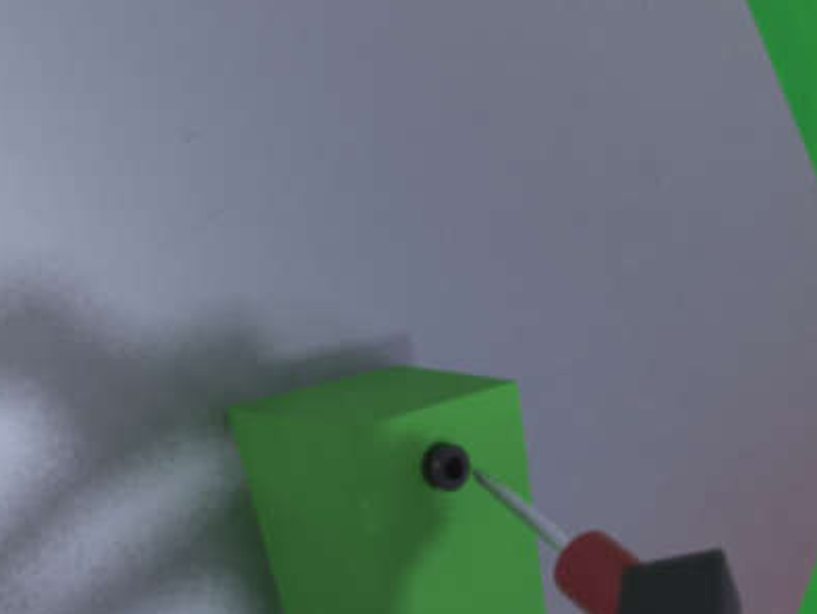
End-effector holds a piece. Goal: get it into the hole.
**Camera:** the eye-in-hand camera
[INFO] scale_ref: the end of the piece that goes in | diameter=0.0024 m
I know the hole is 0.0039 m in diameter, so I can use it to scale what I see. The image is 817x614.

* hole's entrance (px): (454, 468)
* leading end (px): (472, 468)
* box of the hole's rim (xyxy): [444, 456, 463, 481]
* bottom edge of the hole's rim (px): (451, 481)
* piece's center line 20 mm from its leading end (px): (537, 523)
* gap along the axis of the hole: 3.1 mm
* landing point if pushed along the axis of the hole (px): (458, 465)
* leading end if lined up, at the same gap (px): (468, 471)

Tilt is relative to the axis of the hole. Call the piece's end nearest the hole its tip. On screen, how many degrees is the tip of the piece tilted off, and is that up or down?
16°, up

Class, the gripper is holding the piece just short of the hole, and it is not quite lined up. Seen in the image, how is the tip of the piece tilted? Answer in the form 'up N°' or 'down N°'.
up 16°

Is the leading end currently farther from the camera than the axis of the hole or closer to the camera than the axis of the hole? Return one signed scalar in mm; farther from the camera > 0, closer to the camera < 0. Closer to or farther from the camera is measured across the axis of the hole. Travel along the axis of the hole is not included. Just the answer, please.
0.7

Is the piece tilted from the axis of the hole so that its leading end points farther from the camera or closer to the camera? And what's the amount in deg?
13° farther

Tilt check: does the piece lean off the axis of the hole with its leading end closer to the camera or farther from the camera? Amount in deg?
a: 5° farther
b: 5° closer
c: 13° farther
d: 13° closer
c
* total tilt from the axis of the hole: 20°
